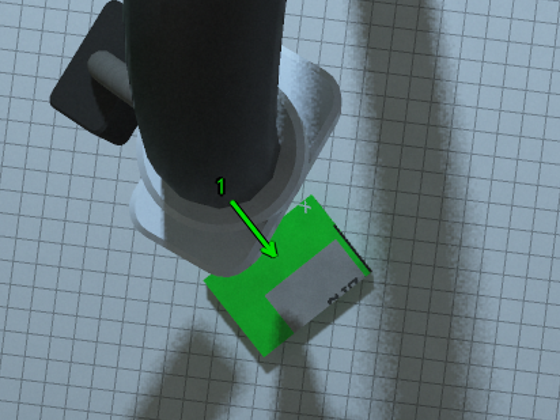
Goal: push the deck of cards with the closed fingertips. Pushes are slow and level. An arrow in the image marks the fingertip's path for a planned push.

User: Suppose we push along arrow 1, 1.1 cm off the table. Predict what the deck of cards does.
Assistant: It slides along with almost no turn.

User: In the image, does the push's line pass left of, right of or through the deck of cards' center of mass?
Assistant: Through it

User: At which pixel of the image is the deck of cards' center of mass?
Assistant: (288, 274)

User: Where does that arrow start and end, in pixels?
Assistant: From (232, 202) to (274, 255)
